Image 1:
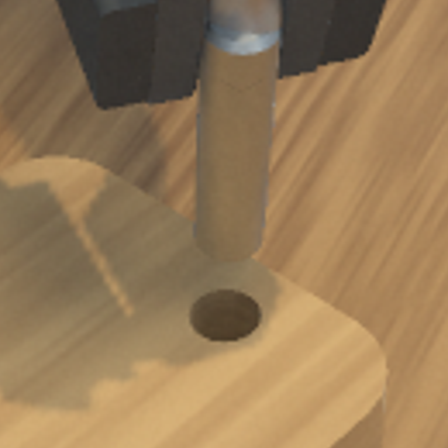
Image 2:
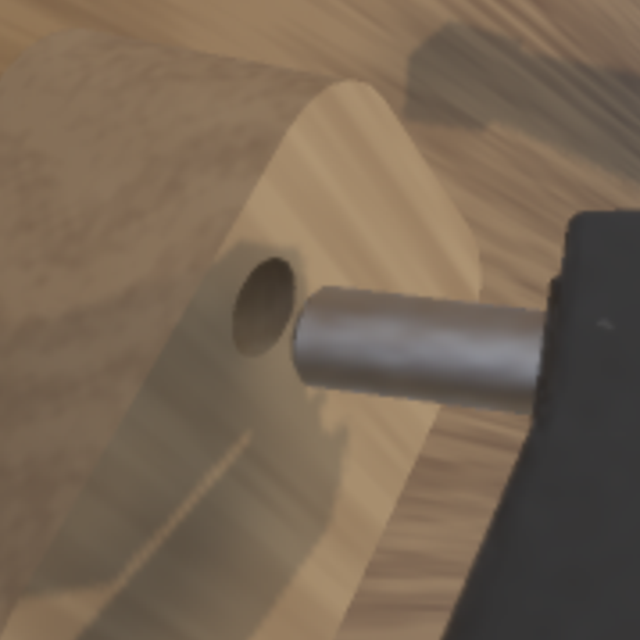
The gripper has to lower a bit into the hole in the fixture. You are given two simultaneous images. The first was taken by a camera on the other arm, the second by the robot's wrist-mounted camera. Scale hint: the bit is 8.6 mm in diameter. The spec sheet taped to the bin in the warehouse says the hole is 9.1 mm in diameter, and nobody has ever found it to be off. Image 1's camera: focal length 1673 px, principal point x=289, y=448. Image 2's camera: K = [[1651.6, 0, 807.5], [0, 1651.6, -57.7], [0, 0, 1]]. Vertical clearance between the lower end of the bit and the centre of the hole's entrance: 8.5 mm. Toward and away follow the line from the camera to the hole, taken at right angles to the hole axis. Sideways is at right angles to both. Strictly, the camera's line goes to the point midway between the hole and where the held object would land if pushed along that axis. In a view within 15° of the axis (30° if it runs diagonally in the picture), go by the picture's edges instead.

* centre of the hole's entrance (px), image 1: x=225, y=315
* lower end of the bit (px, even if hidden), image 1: x=228, y=239
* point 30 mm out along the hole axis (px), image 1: x=217, y=126
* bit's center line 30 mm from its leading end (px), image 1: x=239, y=58
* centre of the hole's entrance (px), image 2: x=264, y=307
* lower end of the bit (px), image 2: x=311, y=334
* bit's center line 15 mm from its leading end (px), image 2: x=473, y=354
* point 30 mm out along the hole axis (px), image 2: x=559, y=379
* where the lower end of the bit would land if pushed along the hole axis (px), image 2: x=230, y=314
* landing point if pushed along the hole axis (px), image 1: x=230, y=288
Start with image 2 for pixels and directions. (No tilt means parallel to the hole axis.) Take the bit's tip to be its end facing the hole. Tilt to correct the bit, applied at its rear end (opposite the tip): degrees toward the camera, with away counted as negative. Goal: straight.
4.7°
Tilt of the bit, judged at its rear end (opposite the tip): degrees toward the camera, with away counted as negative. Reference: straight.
-4.7°
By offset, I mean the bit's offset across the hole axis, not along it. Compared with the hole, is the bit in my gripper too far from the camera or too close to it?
It's too close to the camera.
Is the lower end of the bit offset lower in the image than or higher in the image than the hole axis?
lower
